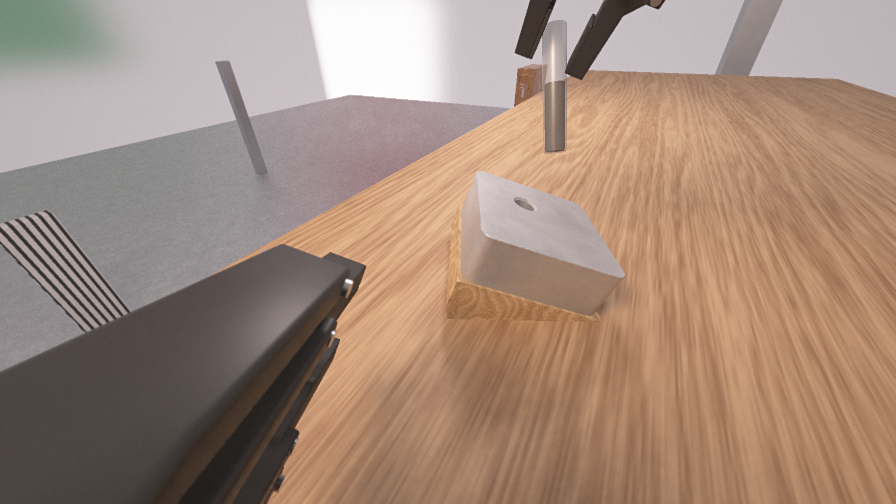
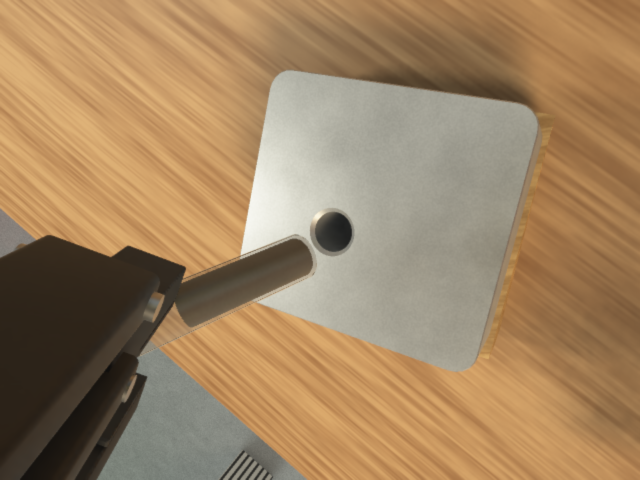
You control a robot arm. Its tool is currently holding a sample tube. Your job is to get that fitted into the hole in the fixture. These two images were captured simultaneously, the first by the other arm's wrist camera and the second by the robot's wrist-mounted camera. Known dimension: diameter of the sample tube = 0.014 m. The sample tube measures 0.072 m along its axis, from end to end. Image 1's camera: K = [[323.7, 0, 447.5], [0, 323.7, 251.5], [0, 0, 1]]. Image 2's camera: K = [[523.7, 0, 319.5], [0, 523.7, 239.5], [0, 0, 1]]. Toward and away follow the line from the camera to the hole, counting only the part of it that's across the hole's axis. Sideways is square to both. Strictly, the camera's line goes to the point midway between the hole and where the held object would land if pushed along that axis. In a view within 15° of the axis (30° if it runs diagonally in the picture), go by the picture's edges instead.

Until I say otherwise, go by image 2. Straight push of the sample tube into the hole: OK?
Not yet. Tilt the sample tube's tail end 9.7° up in the image and 31.3° towards the camera, pivoting on its tip. Shift the sample tube 5.7 mm up in the image and 7.8 mm away from the camera. Then push it straight in.
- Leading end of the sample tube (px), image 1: [554, 152]
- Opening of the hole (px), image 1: [525, 203]
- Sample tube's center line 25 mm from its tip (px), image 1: [554, 110]
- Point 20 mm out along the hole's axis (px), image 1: [538, 179]
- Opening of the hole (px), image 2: [331, 232]
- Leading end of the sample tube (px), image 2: [303, 254]
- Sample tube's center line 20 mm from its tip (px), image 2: [248, 278]
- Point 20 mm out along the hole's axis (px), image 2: [309, 235]
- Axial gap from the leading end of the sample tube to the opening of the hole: 42.0 mm
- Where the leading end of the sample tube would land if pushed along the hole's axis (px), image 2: [353, 243]
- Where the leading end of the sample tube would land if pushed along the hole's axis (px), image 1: [525, 209]
